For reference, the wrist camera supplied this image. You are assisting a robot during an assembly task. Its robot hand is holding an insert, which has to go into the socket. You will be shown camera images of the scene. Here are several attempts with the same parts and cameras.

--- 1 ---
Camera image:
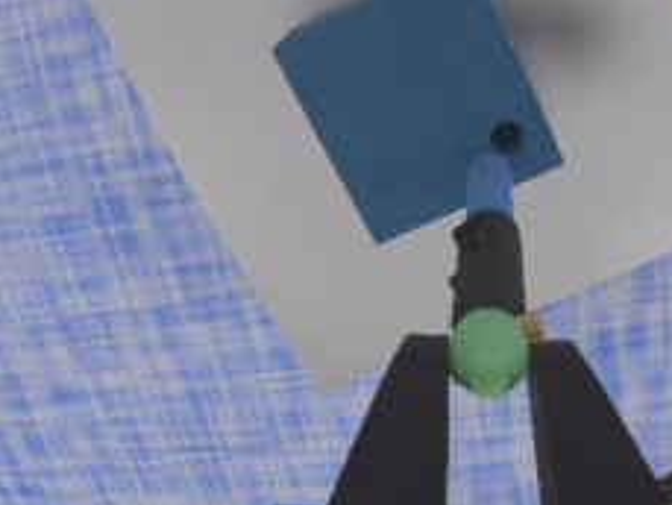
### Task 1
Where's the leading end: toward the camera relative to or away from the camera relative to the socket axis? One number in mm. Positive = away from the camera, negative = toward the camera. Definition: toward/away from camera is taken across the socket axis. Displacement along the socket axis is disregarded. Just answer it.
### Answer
5.4
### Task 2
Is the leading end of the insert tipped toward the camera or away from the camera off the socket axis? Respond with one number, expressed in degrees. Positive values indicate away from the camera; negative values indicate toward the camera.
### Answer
0
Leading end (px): (490, 166)
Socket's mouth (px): (507, 138)
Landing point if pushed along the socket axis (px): (489, 162)

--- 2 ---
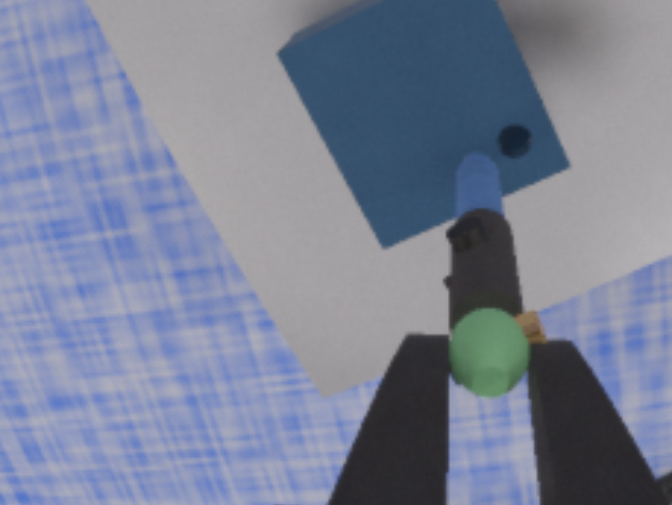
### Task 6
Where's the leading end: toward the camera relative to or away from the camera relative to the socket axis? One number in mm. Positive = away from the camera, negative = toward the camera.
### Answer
3.4
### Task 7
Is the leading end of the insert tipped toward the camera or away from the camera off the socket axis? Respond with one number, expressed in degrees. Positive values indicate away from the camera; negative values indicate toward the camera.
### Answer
0
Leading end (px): (477, 166)
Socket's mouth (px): (514, 141)
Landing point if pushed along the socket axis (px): (476, 162)

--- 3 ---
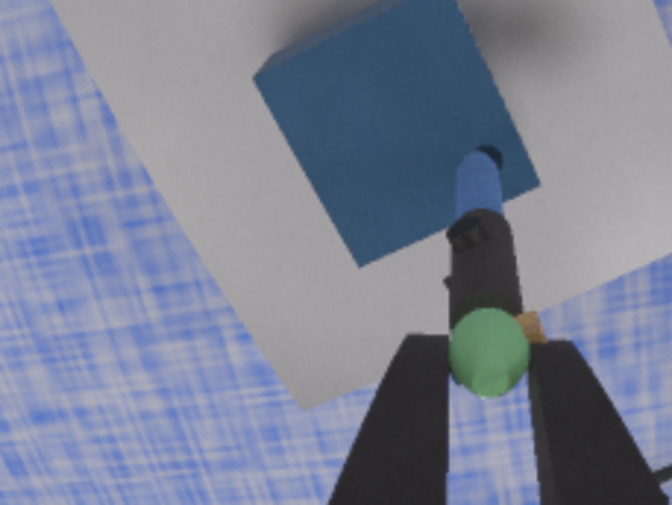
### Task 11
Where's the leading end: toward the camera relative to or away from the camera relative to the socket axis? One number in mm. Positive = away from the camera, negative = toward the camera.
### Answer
-1.3
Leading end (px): (477, 166)
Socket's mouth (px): (485, 161)
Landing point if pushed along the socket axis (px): (475, 158)

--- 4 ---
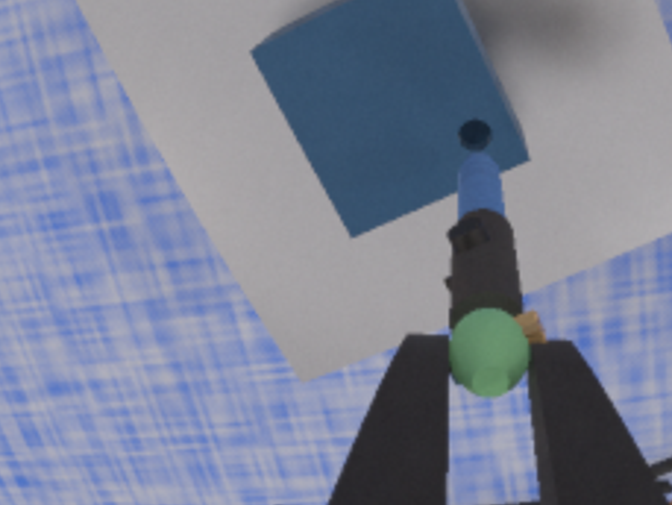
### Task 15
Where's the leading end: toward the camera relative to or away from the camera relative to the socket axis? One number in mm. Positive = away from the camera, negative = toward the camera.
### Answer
4.0
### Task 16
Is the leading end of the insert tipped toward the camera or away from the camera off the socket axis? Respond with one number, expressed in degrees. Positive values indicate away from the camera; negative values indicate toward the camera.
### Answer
0
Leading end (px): (478, 166)
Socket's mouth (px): (475, 135)
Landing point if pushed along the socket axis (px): (477, 150)

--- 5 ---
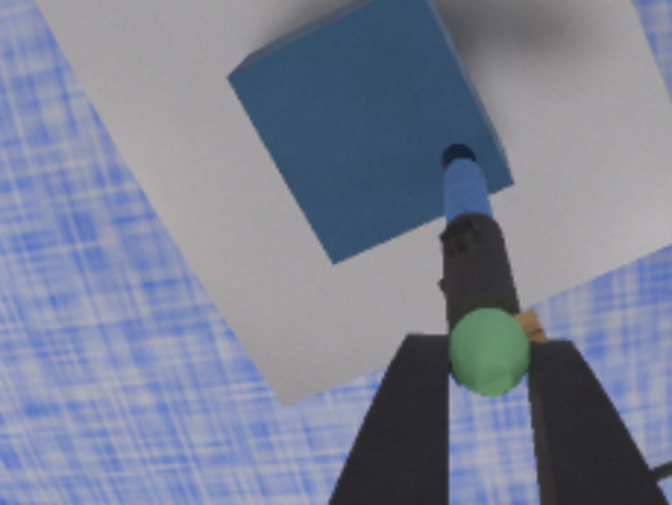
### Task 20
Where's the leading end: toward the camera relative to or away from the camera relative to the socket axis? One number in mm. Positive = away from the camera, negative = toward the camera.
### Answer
1.1
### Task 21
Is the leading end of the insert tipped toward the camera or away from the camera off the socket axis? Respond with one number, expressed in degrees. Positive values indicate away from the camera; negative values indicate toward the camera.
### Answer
1
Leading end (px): (462, 172)
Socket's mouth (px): (458, 159)
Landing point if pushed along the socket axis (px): (461, 163)

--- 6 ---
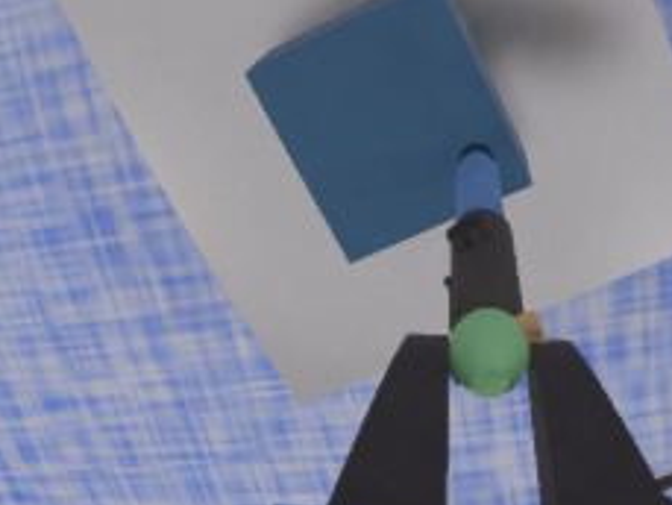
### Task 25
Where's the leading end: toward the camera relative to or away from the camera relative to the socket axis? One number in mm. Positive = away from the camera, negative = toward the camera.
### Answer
0.0
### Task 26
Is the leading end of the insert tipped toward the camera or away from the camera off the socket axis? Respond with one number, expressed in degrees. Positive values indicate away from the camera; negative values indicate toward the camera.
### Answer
0
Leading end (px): (477, 166)
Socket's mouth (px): (476, 159)
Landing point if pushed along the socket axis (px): (476, 159)

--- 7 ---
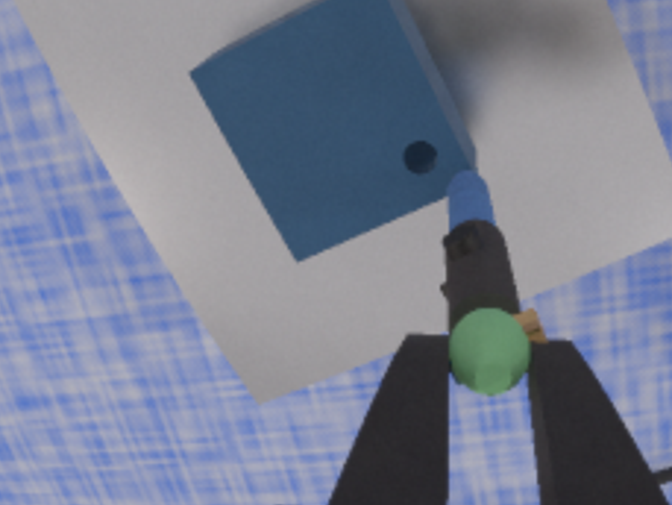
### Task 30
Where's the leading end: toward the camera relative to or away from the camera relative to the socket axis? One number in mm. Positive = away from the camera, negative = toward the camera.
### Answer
5.2
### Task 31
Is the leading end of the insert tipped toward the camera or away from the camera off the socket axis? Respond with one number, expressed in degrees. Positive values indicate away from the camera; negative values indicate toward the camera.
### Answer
3
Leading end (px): (466, 185)
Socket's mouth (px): (420, 157)
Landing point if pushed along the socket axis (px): (466, 180)

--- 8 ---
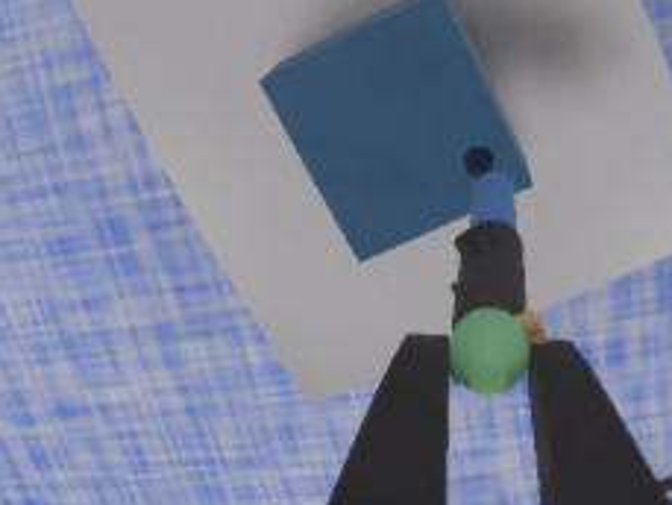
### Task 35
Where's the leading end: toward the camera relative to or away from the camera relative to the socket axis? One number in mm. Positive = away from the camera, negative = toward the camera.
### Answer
1.5
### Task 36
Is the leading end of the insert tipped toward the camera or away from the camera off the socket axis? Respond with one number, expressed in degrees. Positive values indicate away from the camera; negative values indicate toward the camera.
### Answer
2
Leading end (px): (494, 185)
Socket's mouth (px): (479, 162)
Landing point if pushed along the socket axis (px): (491, 166)
